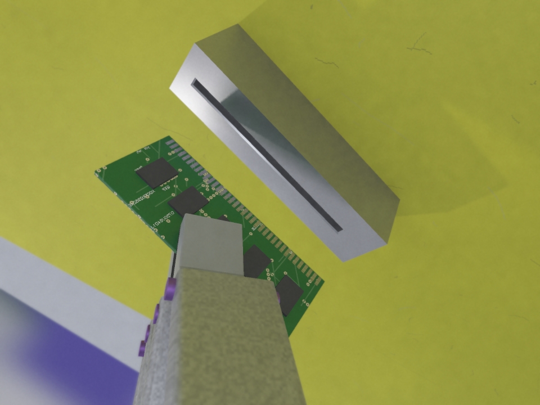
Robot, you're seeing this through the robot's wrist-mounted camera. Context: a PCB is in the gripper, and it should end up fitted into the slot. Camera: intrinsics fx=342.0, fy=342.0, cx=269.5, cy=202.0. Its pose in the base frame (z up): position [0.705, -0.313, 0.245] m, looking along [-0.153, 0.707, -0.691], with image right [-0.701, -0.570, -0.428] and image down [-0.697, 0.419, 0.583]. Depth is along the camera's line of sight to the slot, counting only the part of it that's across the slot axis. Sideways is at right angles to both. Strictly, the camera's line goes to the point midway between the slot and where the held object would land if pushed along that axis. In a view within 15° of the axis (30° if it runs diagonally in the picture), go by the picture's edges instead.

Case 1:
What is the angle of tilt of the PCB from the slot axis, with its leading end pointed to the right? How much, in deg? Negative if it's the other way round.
8
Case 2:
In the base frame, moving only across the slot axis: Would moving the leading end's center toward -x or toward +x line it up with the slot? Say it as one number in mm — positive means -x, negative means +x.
-4.7
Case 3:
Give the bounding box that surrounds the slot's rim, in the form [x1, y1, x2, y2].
[193, 80, 342, 232]
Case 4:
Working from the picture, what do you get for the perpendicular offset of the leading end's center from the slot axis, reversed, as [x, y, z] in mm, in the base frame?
[4.7, -8.7, 0.0]
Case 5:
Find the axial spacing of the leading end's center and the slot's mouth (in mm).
17.3 mm
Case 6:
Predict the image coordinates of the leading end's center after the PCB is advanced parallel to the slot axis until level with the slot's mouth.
(266, 180)
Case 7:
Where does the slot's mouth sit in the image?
(270, 160)
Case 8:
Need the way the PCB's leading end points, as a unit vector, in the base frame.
[-0.14, -0.01, -0.99]
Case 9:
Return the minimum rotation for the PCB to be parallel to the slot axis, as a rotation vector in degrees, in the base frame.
[1, -8, 0]
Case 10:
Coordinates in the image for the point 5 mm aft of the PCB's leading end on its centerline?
(235, 214)
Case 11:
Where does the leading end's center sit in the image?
(244, 207)
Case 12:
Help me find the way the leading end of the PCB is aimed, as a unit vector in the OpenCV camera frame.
[0.53, -0.49, 0.70]
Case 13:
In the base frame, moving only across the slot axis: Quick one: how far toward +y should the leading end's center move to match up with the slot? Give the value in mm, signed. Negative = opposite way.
-8.7
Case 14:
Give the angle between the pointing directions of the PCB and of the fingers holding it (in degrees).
38°
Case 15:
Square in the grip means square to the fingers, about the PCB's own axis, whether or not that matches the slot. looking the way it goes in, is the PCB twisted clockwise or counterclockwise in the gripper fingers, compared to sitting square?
clockwise
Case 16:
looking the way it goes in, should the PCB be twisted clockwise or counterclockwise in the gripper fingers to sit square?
counterclockwise
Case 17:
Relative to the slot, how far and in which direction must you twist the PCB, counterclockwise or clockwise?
Twist it 11° clockwise.
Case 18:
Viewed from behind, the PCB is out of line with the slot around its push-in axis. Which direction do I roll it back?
Clockwise
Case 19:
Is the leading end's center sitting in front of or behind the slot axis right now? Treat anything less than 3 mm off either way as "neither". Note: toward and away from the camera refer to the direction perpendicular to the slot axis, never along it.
Behind
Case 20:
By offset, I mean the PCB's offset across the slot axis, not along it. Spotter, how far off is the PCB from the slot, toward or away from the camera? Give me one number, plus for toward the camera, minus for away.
-9.3 mm
